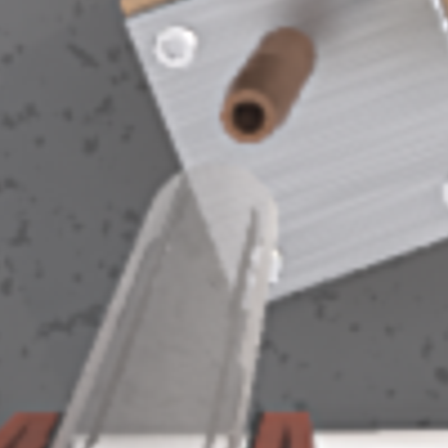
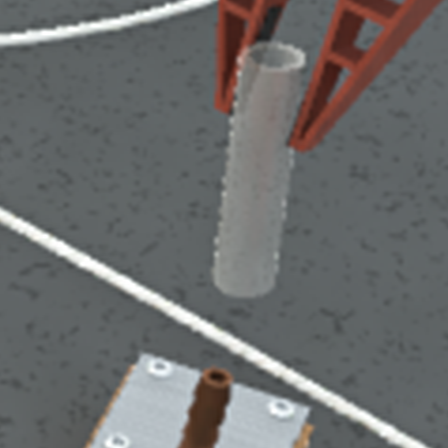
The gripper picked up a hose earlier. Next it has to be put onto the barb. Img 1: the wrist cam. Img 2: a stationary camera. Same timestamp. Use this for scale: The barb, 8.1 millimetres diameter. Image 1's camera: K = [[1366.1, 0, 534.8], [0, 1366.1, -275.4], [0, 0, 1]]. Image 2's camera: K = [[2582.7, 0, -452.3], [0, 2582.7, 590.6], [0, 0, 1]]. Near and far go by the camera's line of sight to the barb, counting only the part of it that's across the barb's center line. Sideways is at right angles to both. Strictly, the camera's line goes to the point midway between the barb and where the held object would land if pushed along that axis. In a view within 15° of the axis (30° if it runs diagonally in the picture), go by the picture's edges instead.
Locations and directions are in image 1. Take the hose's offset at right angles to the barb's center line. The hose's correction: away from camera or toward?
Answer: Toward the camera.

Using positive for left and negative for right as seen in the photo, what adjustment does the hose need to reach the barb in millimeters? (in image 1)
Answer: +2.7 mm

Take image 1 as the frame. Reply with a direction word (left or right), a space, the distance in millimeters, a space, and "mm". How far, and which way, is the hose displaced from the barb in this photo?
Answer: right 2.7 mm

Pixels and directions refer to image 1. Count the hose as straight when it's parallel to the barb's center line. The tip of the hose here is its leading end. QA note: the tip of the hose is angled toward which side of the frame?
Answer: Left

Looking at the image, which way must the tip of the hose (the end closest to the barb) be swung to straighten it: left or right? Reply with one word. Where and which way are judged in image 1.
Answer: right

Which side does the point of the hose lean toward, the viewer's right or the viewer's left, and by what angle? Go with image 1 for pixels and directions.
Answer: The viewer's left, 6°

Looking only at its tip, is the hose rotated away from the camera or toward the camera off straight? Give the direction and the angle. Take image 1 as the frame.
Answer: Away from the camera, 5°

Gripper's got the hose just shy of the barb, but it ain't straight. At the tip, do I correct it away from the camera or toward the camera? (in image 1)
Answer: Toward
